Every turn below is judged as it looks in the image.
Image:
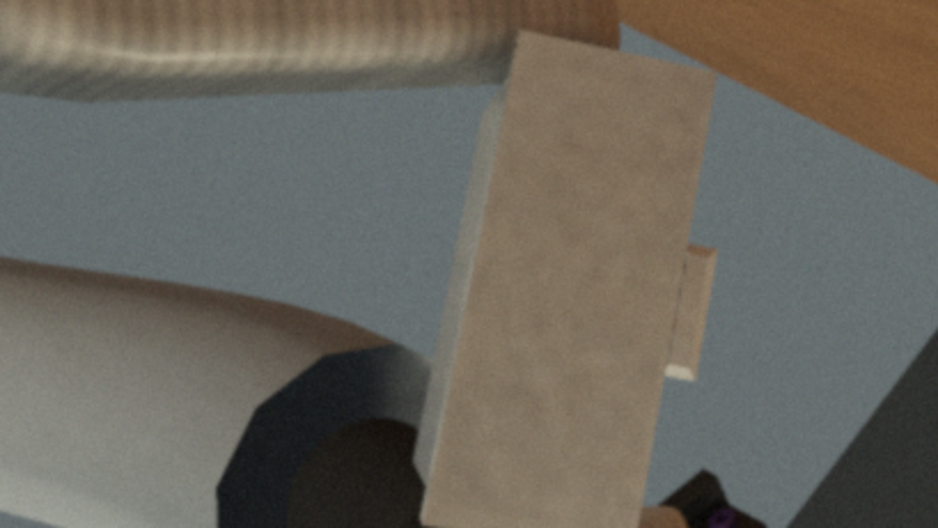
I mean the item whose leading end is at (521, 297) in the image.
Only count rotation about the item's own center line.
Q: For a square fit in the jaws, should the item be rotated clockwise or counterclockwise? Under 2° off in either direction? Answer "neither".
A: Counterclockwise
